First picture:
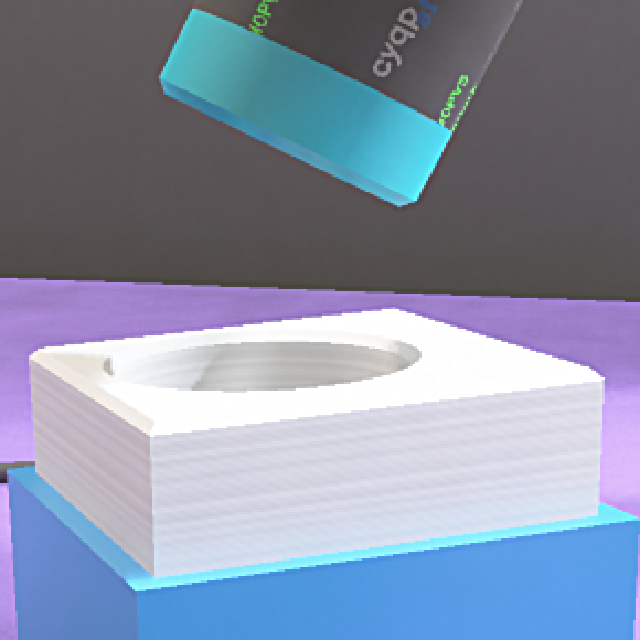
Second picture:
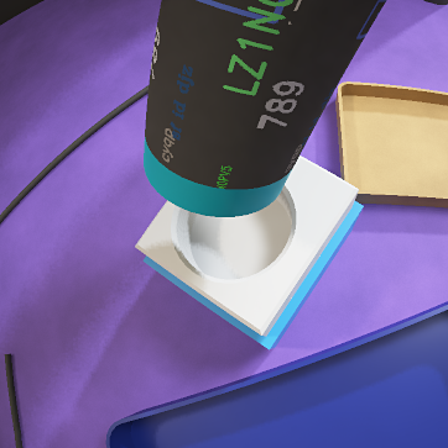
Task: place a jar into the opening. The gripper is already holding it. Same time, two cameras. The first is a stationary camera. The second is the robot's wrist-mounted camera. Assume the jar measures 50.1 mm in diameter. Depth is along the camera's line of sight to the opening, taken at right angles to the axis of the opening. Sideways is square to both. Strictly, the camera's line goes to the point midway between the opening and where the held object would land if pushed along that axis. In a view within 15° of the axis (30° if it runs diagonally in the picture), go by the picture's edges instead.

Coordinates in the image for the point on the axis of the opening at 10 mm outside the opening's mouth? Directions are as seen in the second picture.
[227, 211]

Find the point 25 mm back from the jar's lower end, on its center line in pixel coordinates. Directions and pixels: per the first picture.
[349, 15]

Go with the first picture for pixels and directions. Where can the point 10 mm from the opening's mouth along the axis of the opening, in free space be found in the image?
[258, 303]

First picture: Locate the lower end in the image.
[281, 149]

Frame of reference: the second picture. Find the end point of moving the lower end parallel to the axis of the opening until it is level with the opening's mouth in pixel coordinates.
[233, 203]

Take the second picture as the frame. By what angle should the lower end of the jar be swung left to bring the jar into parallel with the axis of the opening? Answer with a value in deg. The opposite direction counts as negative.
-28

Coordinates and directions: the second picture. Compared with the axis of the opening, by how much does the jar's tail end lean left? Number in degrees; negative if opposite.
-28

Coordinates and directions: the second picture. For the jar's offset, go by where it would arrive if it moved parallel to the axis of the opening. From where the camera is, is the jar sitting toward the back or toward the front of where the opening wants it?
back

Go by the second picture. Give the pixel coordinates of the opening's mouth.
[231, 219]

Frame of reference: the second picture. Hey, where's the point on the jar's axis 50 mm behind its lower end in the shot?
[255, 34]

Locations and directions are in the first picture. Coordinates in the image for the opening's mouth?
[259, 358]

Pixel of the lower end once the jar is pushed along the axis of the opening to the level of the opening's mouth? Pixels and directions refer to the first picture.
[284, 350]

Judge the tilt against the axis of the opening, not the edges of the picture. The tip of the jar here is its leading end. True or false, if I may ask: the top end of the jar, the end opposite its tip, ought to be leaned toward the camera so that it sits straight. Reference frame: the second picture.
True

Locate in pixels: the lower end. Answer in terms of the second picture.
[215, 165]
